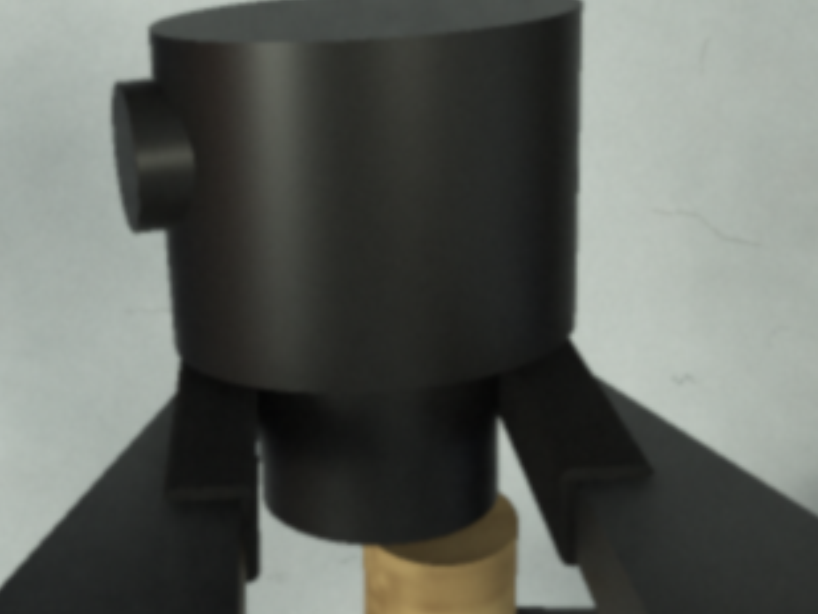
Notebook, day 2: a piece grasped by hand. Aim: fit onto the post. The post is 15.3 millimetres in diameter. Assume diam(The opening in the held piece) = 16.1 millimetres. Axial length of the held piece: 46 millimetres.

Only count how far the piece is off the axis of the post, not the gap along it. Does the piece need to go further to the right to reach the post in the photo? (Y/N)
Y

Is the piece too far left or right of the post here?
left

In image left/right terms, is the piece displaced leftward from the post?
Yes

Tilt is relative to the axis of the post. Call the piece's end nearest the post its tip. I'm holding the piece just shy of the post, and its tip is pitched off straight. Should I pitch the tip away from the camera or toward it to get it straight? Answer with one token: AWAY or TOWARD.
AWAY

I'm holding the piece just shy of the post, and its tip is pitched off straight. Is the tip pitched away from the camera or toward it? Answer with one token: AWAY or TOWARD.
TOWARD

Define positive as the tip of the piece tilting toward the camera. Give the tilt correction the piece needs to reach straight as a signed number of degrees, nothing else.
-9.1
